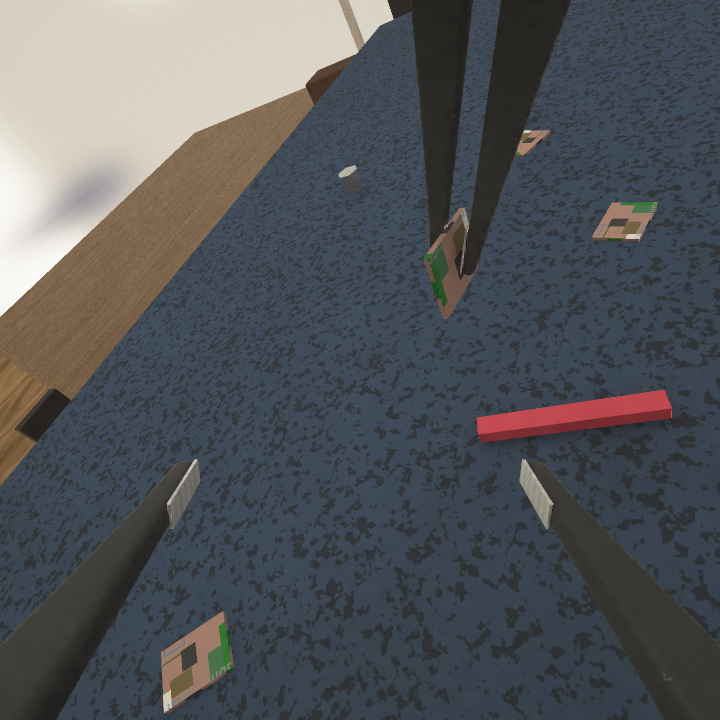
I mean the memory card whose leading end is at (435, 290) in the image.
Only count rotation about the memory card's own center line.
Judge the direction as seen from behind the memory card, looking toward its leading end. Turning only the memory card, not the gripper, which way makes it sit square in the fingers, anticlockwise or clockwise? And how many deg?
Anticlockwise, 19 deg
